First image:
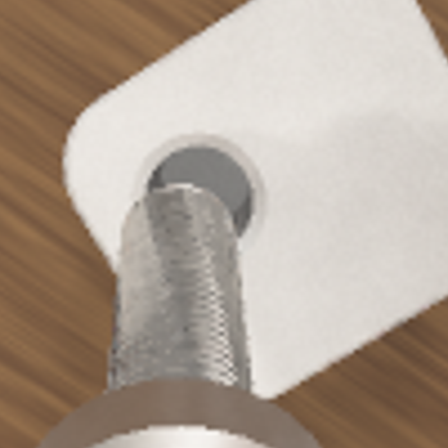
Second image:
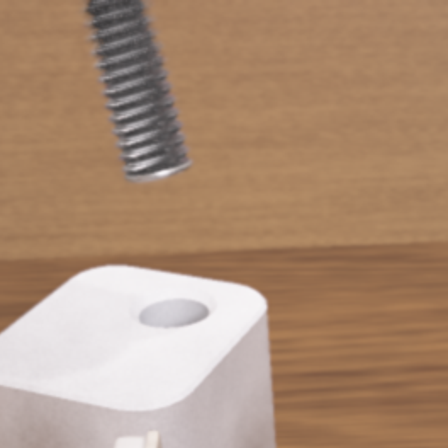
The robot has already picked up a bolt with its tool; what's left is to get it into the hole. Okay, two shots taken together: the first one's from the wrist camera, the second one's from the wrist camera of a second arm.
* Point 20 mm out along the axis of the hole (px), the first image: (194, 217)
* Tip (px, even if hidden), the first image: (179, 239)
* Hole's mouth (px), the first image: (198, 203)
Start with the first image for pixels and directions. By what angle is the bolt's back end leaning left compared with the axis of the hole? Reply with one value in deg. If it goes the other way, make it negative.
-2
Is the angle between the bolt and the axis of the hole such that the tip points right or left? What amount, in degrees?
Left, 2°
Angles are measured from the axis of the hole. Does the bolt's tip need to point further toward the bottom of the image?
Yes
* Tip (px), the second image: (159, 172)
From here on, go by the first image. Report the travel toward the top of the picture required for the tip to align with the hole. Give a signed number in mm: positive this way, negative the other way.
+1.7
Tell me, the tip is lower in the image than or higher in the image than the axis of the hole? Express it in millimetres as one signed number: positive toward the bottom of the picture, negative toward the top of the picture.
+1.7
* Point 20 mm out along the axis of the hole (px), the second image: (162, 226)
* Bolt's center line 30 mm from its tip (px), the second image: (120, 25)
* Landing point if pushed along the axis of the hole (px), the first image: (187, 215)
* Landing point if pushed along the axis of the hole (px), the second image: (175, 302)
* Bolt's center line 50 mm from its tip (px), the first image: (179, 395)
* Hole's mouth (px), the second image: (173, 307)
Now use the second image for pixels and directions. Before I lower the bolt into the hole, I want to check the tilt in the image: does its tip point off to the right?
Yes
